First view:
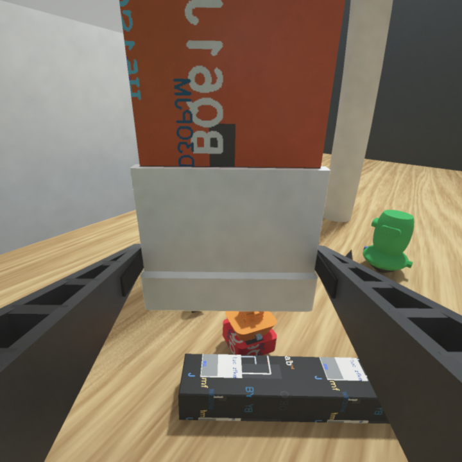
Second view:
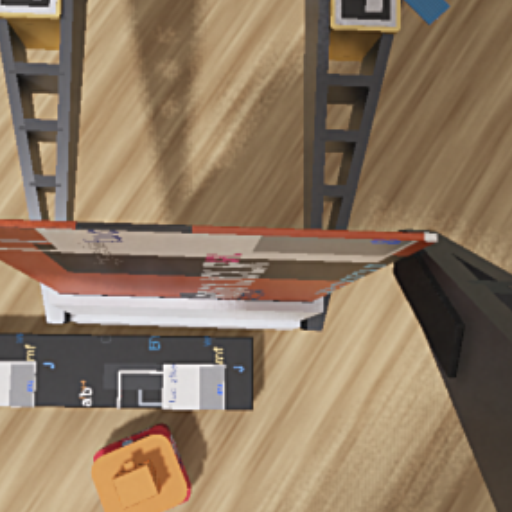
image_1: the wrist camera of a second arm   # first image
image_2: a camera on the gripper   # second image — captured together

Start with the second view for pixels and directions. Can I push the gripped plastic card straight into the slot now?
Yes. It's lined up and straight, so push it straight in.
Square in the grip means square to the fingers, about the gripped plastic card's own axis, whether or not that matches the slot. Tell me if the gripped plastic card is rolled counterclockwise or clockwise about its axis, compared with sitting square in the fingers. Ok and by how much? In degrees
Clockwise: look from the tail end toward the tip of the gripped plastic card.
0°
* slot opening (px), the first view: (230,167)
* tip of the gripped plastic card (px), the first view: (230,166)
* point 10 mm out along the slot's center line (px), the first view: (230,132)
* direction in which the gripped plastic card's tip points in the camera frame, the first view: [-0.01, 0.91, 0.42]
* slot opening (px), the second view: (186,295)
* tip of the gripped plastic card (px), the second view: (186,295)
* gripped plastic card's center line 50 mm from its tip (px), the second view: (187,268)
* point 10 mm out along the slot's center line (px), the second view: (186,291)
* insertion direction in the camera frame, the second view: [-0.03, 0.20, 0.98]
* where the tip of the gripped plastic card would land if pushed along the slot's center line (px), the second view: (186,295)
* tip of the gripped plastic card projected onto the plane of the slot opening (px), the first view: (230,167)
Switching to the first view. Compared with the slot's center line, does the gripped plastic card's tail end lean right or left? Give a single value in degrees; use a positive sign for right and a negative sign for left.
0
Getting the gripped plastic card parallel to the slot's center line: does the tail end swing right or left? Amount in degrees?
0°
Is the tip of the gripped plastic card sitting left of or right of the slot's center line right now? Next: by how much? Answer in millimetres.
0.0 mm
